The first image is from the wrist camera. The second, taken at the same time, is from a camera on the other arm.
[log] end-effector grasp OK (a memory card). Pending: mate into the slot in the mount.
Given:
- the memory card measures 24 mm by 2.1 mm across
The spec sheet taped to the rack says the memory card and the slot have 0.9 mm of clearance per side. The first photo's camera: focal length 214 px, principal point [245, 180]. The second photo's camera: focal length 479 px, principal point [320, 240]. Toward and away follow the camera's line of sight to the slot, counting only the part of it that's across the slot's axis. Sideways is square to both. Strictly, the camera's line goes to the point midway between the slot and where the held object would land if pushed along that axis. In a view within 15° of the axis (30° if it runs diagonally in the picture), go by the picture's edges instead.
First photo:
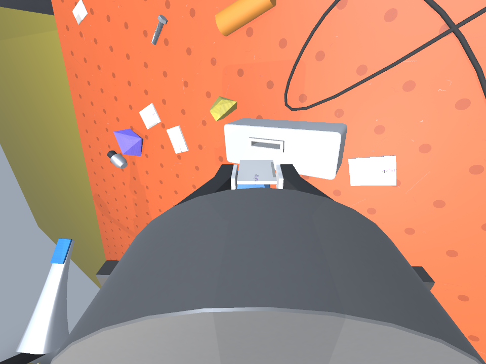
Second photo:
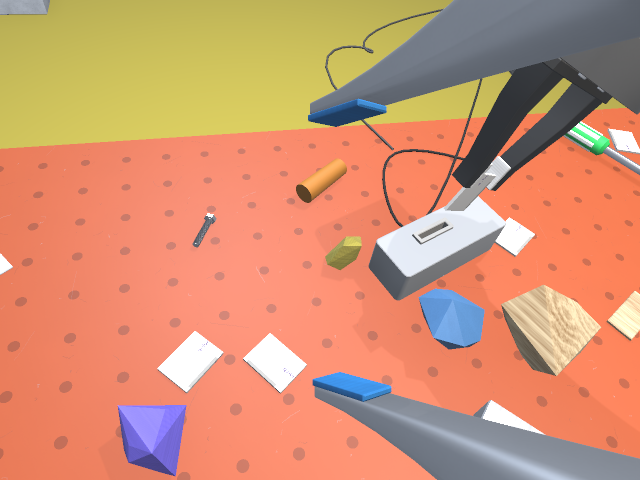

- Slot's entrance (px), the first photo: [264, 145]
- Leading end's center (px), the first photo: [256, 161]
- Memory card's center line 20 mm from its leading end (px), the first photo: [256, 173]
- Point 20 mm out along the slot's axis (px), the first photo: [253, 152]
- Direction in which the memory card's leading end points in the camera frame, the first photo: [0.04, -0.48, 0.87]
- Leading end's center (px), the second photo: [453, 209]
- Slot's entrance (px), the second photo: [433, 229]
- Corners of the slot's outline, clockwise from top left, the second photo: [418, 234], [445, 221], [448, 224], [421, 238]
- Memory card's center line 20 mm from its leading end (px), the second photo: [474, 187]
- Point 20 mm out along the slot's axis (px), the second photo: [442, 211]
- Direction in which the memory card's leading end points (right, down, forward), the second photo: [-0.51, 0.68, 0.53]
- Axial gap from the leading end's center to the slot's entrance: 2.4 cm
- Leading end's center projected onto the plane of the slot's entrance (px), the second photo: [442, 232]
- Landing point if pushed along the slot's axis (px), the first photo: [269, 151]
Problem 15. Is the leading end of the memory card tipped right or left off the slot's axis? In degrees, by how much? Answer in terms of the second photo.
Left, 16°
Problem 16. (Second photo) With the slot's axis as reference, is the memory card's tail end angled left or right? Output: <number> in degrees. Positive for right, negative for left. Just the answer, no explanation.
16
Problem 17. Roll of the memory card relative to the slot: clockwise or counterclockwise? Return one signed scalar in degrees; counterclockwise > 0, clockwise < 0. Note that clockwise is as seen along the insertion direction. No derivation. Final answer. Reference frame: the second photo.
-2
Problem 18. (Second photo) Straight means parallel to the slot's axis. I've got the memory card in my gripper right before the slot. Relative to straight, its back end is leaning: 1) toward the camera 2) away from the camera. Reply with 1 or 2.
2
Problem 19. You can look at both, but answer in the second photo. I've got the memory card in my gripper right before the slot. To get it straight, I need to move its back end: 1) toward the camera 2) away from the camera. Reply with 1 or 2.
1
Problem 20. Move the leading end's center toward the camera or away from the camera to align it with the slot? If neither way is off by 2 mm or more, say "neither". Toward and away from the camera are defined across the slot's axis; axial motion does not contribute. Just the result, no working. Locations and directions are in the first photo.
neither
